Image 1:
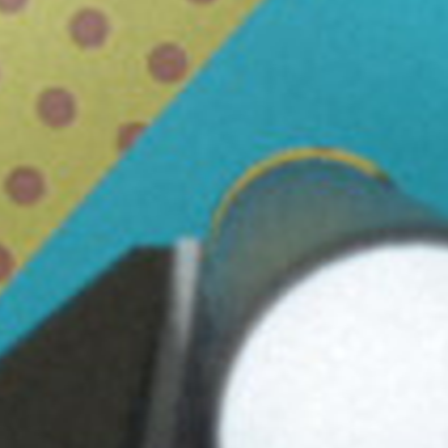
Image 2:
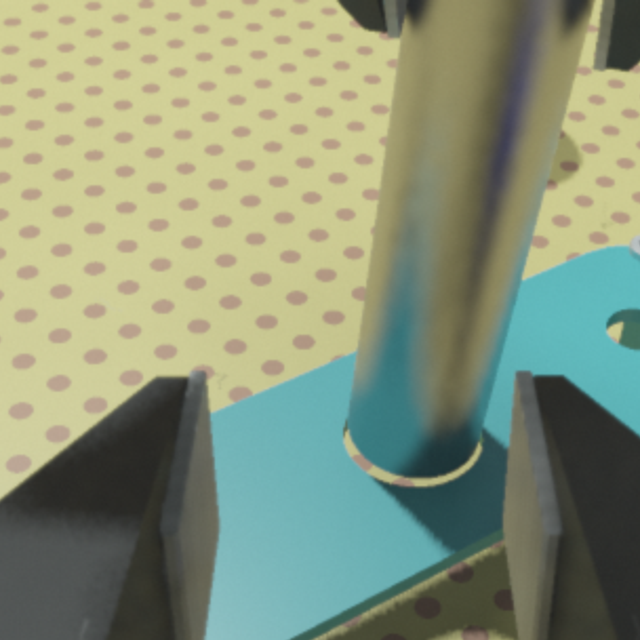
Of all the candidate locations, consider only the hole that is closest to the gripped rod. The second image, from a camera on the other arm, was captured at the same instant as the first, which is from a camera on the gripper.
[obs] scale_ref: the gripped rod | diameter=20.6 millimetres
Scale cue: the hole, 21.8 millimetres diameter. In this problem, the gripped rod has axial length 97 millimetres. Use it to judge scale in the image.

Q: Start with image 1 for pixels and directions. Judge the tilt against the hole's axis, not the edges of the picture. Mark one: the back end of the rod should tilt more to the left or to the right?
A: left
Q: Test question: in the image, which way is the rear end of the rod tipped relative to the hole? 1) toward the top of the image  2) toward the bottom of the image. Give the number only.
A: 2
